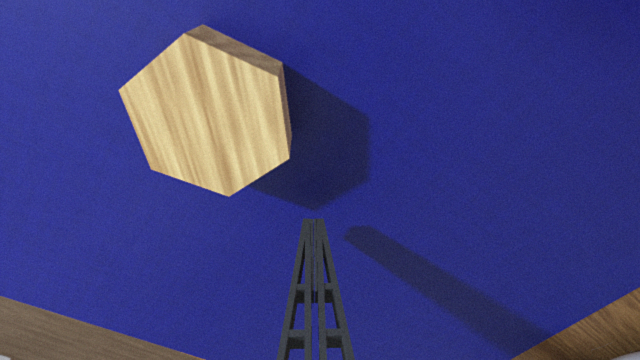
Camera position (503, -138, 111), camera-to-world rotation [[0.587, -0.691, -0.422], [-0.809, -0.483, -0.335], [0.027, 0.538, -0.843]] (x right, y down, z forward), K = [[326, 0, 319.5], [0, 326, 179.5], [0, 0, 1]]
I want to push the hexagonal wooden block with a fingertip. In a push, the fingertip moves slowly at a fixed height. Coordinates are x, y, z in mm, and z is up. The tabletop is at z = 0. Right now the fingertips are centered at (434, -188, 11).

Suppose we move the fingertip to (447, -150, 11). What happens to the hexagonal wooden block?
It slides along with almost no turn.

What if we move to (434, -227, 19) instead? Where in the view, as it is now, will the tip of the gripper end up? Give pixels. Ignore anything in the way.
(389, 278)

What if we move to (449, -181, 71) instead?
(327, 346)

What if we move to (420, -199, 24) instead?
(315, 281)
